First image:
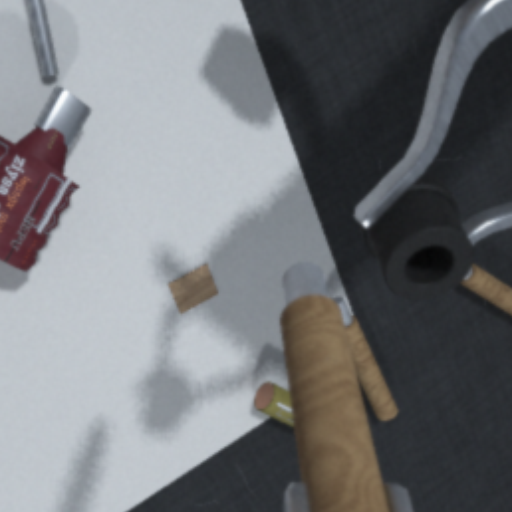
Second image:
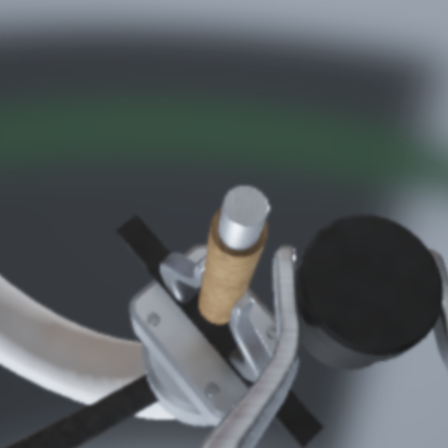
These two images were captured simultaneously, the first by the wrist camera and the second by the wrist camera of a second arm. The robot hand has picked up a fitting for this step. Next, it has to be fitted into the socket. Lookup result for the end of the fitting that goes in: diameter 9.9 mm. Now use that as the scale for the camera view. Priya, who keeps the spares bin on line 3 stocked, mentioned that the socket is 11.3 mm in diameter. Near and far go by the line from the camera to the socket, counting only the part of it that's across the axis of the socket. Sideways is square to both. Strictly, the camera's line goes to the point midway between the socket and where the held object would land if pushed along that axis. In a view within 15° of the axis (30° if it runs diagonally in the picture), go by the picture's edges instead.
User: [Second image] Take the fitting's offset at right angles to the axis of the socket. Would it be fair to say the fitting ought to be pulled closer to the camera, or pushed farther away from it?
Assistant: pulled
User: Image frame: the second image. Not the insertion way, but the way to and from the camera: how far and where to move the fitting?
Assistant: 14 mm closer to the camera
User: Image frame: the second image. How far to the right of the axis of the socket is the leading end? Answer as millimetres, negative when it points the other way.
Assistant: -27
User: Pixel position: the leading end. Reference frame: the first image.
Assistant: (303, 278)
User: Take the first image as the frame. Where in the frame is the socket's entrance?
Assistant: (429, 266)
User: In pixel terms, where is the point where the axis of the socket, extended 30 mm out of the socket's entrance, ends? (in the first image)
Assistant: (468, 349)
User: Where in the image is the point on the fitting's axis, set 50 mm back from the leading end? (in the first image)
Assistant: (332, 435)
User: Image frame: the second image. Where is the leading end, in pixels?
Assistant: (245, 206)
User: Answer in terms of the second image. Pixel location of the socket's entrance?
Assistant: (344, 314)
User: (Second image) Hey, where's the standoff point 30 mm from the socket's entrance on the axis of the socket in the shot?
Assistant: (319, 345)
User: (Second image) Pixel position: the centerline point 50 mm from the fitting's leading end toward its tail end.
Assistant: (228, 269)
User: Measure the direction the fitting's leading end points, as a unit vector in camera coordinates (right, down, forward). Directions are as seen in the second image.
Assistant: [0.06, -0.46, -0.88]
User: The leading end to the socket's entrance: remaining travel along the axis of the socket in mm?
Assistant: 2 mm
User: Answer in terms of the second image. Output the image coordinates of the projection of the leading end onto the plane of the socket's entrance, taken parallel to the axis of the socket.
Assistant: (246, 202)
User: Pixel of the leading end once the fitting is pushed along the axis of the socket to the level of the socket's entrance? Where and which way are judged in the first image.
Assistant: (301, 273)
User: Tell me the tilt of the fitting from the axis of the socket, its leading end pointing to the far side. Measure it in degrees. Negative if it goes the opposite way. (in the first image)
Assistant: 1
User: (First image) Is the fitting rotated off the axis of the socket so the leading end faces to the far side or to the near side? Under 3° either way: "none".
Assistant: none
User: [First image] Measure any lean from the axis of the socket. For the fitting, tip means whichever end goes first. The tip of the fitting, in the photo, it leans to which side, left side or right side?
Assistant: right
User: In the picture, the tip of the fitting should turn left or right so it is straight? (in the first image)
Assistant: left
